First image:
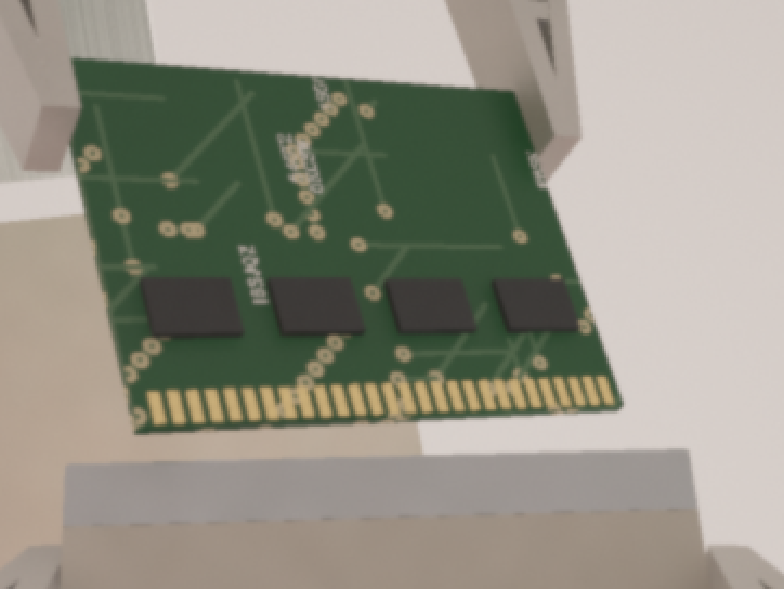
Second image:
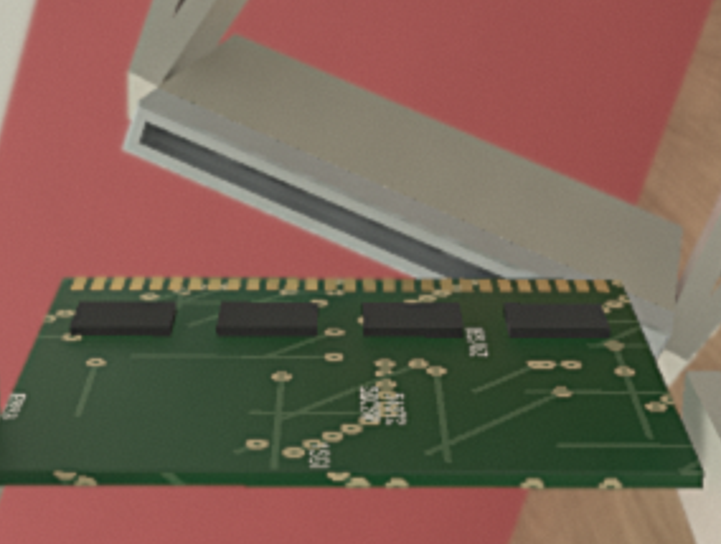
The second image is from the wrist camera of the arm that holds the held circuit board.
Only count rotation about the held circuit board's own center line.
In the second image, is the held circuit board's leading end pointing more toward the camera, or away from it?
away
